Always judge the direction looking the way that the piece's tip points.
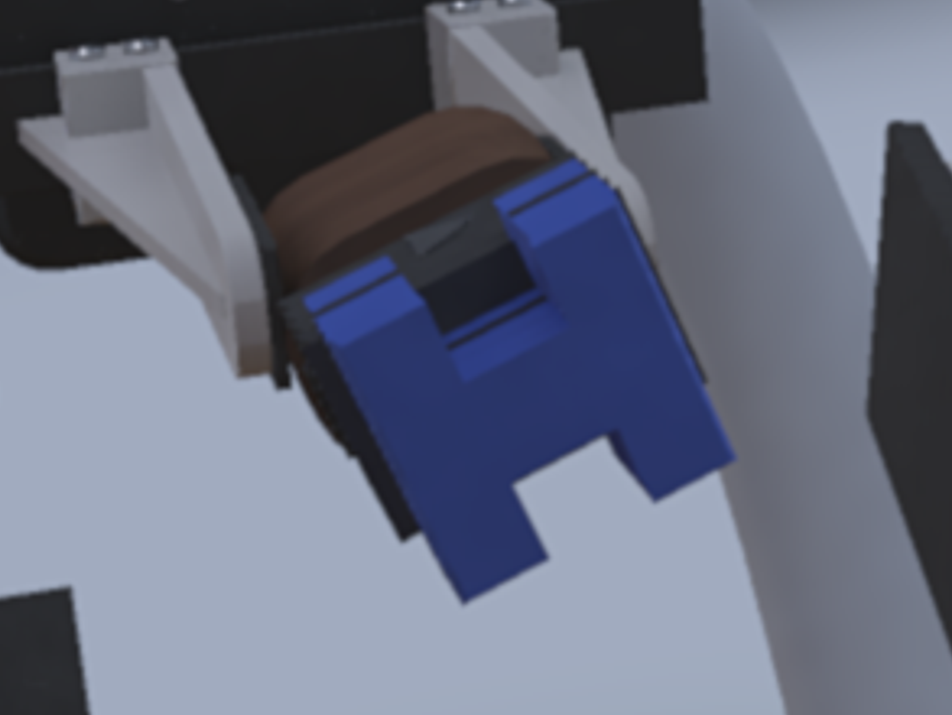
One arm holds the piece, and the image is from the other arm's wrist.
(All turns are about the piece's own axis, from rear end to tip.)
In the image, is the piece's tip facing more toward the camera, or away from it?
Toward
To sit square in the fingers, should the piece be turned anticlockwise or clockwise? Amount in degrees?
20 deg anticlockwise
